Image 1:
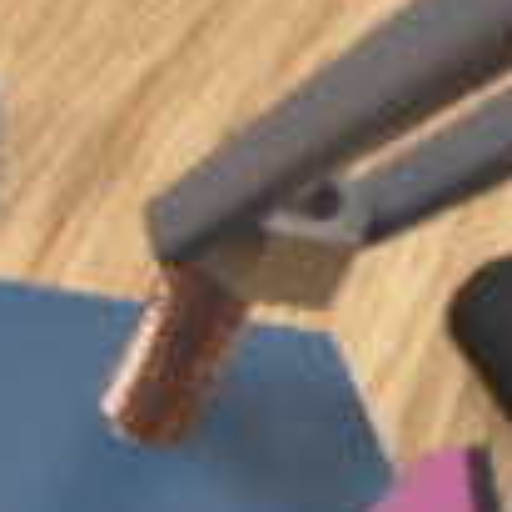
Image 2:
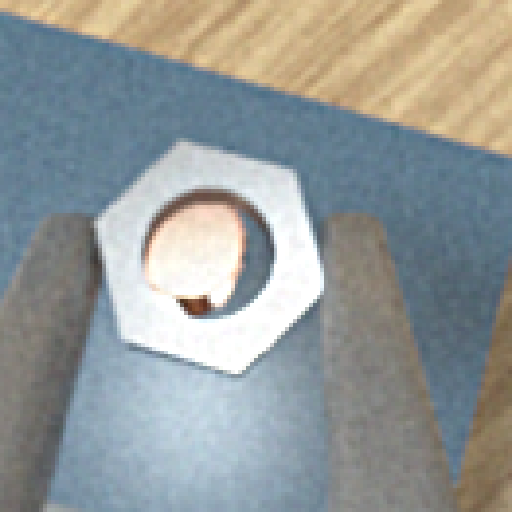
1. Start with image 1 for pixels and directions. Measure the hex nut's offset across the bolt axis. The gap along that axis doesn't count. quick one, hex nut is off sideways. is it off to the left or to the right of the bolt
to the right

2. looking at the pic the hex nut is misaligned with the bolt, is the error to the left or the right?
to the right

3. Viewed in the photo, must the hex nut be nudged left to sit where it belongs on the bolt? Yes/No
Yes
